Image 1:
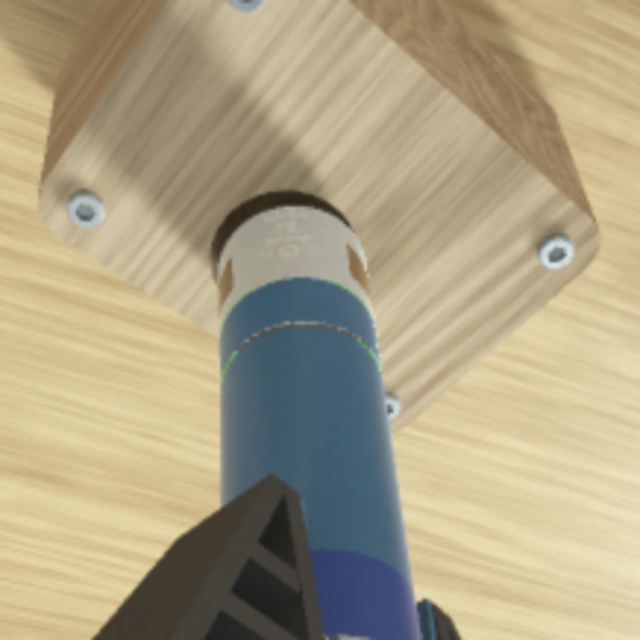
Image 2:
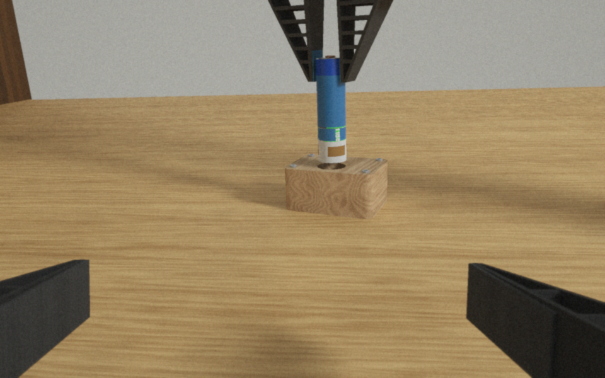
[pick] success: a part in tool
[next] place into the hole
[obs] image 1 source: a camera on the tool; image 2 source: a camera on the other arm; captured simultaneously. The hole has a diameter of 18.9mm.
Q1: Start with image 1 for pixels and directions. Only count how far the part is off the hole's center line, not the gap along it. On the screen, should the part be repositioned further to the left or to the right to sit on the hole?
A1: It should be repositioned further to the left.
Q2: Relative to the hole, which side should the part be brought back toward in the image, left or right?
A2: Left
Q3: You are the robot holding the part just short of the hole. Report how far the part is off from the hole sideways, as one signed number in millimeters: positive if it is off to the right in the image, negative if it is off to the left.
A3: +1 mm
